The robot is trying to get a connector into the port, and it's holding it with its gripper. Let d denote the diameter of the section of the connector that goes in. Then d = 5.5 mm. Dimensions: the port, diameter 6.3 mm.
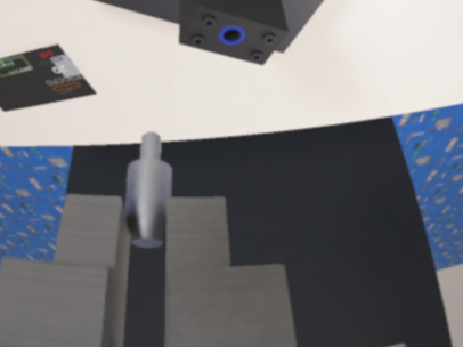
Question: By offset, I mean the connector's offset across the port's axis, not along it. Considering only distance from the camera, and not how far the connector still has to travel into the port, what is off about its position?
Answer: It is too close to the camera
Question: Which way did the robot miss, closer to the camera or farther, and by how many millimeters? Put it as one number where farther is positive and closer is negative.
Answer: -2 mm
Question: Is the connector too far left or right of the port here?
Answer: left
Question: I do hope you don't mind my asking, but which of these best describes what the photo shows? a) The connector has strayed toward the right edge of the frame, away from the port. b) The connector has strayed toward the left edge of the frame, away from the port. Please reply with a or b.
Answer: b
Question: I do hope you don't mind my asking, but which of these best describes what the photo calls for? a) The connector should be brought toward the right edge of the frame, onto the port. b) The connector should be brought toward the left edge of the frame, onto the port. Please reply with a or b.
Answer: a
